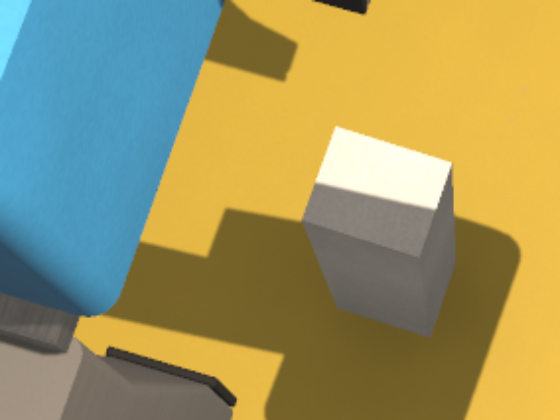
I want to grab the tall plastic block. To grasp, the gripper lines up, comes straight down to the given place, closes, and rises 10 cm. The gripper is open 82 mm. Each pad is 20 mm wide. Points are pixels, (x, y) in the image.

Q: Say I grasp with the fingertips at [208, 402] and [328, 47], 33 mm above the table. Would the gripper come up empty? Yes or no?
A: Yes
